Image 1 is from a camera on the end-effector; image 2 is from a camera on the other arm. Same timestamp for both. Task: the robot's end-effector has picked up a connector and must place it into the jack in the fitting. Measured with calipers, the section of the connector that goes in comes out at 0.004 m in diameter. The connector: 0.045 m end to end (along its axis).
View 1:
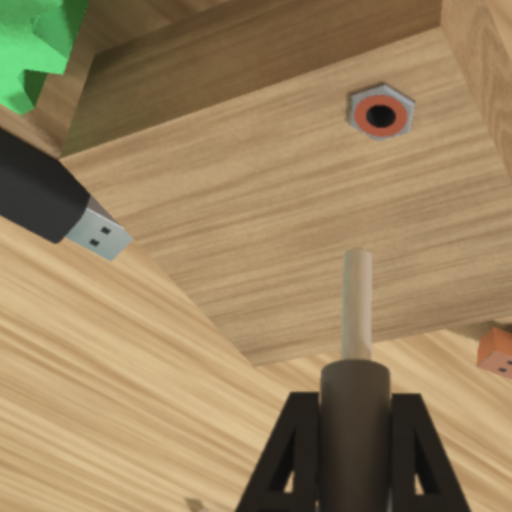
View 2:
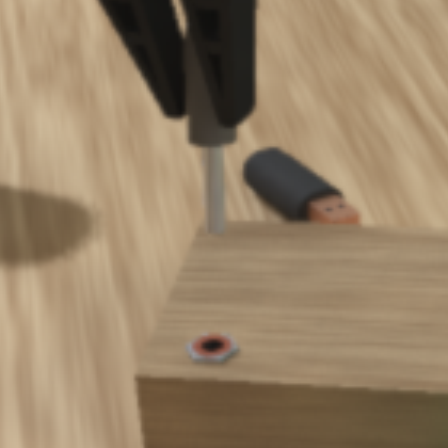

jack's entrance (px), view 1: [380, 116]
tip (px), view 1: [357, 252]
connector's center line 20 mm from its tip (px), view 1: [355, 387]
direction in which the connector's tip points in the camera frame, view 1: [0.03, -0.93, 0.36]
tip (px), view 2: [215, 233]
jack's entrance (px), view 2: [212, 345]
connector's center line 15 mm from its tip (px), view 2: [212, 156]
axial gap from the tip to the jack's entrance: 24.0 mm
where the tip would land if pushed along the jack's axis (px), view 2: [224, 341]
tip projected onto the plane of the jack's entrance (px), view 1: [372, 128]

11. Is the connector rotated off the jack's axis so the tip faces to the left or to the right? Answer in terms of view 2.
left

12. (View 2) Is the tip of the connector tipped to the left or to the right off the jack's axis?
left

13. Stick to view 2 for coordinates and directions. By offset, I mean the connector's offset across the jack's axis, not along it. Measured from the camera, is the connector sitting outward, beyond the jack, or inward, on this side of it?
Outward

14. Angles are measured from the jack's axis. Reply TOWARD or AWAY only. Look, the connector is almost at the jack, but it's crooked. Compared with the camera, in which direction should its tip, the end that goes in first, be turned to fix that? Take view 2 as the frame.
AWAY

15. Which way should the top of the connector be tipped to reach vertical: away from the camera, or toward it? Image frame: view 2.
toward

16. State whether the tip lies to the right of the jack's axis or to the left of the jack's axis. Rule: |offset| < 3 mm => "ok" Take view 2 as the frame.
ok

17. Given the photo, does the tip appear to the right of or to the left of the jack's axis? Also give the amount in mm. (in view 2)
2.4 mm right
